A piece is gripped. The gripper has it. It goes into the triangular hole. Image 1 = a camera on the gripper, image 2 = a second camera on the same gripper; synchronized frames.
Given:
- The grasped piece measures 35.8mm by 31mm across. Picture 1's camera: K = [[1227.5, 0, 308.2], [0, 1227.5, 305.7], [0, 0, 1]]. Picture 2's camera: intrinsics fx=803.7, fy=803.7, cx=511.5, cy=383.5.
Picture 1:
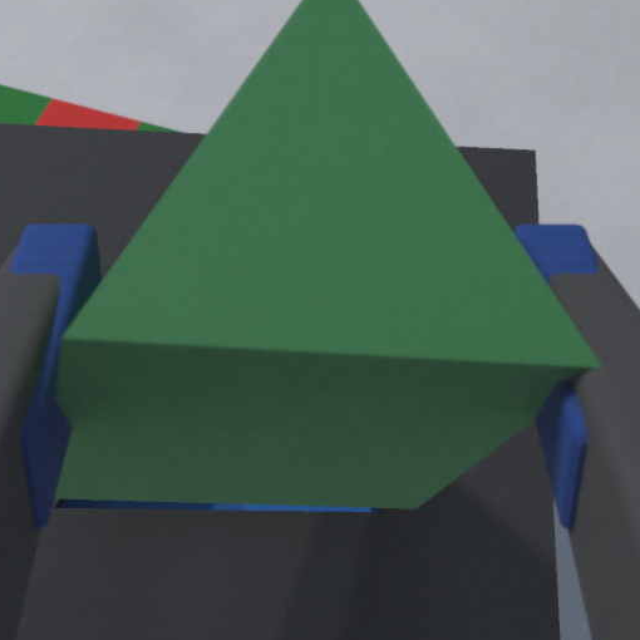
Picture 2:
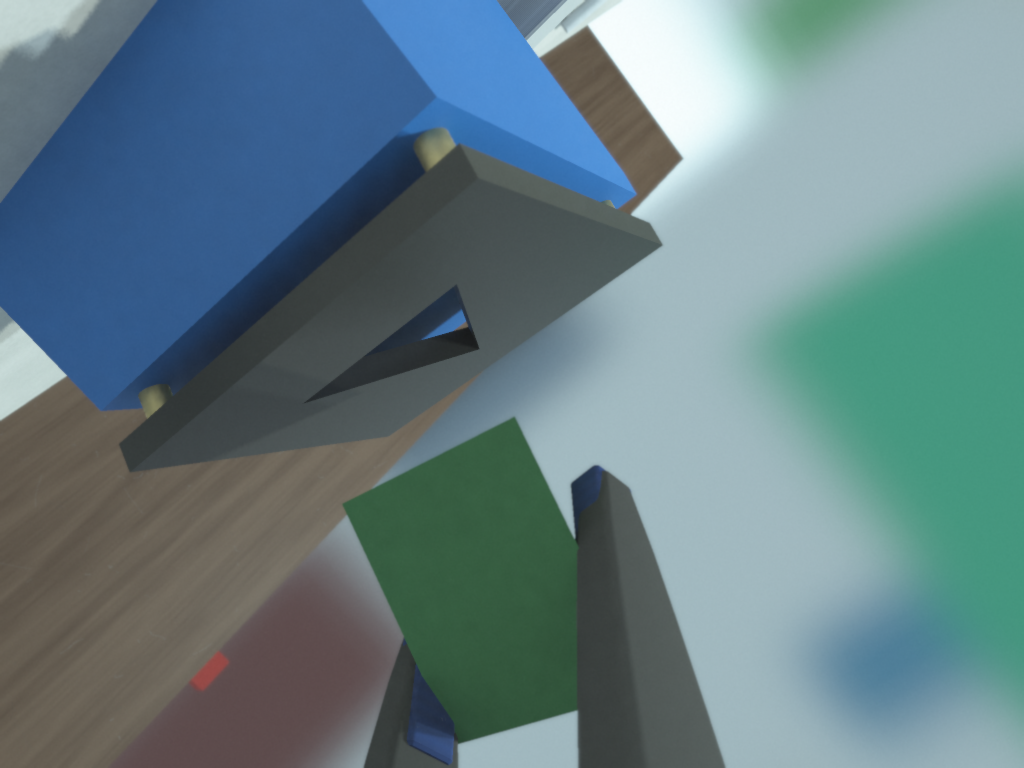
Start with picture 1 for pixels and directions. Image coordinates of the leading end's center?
[236, 400]
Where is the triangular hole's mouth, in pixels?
[222, 416]
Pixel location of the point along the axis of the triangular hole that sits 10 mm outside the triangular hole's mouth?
[228, 400]
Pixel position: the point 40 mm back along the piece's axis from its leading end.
[331, 225]
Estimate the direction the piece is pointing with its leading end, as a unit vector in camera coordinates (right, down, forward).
[-0.22, 0.37, 0.90]
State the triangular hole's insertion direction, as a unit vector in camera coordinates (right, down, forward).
[-0.13, 0.25, 0.96]
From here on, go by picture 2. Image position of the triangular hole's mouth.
[414, 348]
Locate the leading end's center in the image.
[456, 448]
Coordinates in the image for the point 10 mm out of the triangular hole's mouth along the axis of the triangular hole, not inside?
[439, 398]
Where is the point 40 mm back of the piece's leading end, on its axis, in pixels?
[563, 672]
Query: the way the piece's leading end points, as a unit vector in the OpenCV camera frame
[-0.44, -0.90, 0.07]
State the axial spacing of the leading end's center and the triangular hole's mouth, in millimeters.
19 mm
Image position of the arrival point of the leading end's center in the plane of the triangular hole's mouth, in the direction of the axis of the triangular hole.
[407, 348]
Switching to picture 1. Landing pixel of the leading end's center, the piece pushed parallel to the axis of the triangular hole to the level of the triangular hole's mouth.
[224, 430]
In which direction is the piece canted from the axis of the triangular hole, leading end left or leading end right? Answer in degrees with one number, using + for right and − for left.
-5.4
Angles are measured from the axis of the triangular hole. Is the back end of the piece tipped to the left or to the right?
right
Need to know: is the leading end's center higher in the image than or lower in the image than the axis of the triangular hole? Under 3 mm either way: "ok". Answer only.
ok
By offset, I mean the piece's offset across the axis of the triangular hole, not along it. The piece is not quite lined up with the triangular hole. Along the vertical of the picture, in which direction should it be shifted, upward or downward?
Upward
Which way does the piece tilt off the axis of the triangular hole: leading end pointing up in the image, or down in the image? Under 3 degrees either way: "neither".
down
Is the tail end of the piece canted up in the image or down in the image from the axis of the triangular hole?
up
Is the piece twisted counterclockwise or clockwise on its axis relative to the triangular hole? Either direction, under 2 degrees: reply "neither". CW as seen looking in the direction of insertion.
neither
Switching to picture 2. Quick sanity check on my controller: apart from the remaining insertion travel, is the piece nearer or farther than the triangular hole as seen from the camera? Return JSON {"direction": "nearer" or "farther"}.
{"direction": "nearer"}
